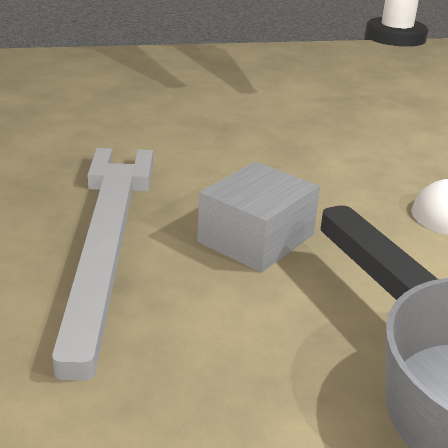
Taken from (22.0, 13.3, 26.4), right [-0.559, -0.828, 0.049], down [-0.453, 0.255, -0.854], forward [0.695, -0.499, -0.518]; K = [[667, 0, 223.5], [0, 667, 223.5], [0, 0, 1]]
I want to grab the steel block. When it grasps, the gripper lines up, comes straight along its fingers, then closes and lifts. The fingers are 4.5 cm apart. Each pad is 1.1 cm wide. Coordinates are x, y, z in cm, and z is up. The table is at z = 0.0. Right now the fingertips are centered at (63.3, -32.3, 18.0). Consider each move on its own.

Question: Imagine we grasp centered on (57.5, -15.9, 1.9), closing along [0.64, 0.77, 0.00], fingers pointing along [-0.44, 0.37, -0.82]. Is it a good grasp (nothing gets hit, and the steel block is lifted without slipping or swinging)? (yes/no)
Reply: no

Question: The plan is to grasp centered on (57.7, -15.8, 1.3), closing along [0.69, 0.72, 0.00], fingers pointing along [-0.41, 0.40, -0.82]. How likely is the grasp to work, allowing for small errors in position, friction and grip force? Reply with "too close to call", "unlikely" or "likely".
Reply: unlikely
